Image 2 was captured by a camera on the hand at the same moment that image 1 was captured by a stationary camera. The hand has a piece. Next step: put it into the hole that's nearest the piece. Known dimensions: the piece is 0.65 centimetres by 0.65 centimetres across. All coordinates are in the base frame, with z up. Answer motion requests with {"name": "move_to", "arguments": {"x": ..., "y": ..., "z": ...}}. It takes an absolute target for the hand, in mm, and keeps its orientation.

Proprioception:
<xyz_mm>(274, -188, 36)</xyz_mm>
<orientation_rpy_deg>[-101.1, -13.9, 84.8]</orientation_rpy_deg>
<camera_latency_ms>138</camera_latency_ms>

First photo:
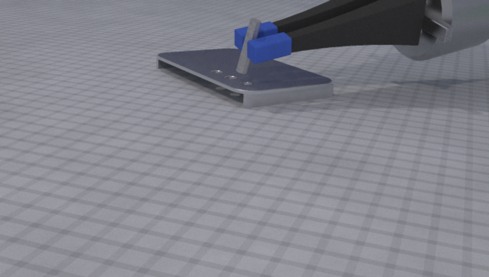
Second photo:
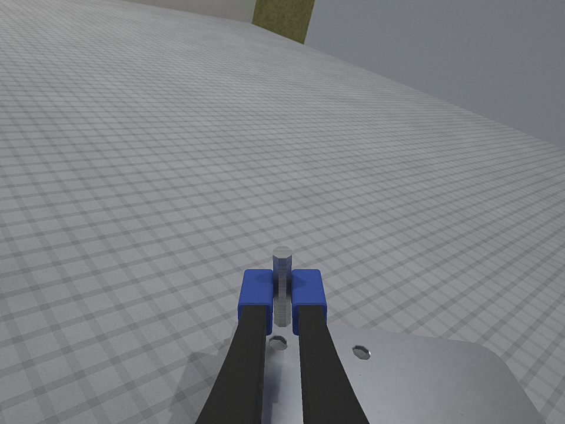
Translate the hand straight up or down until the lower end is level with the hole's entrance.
{"name": "move_to", "arguments": {"x": 274, "y": -188, "z": 28}}
